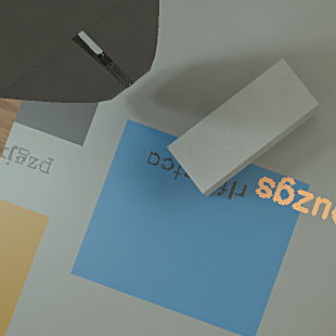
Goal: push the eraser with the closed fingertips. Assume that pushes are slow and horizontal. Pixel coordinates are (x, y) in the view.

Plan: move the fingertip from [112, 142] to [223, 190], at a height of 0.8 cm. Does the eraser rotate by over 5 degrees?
Yes.
